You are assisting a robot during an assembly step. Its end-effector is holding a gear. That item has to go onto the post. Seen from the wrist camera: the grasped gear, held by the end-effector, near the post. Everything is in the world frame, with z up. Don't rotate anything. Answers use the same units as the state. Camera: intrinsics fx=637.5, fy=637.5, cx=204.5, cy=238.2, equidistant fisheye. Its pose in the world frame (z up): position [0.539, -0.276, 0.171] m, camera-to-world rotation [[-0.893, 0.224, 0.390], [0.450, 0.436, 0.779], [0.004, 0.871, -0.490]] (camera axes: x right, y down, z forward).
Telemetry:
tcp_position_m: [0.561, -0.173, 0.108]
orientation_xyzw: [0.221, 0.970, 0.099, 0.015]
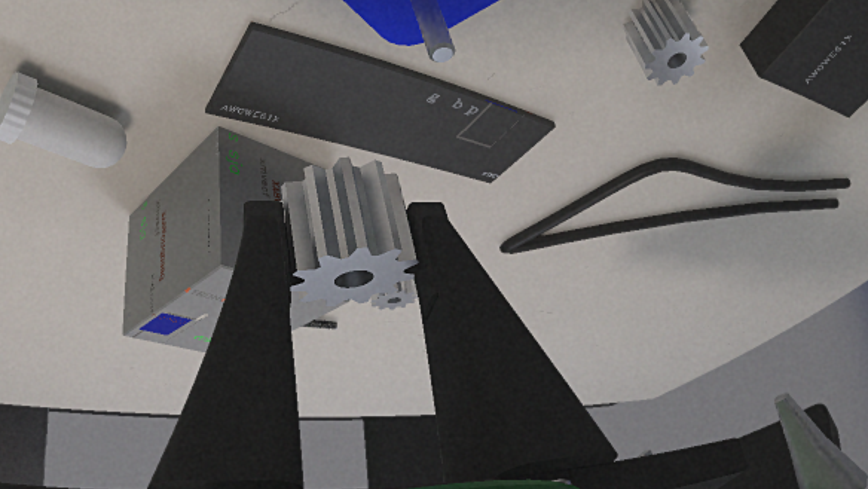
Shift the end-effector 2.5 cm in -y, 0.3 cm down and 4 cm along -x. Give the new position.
[0.521, -0.198, 0.105]
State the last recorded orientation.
[0.221, 0.970, 0.099, 0.015]
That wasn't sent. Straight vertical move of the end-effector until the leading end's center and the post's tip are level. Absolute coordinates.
[0.561, -0.173, 0.065]
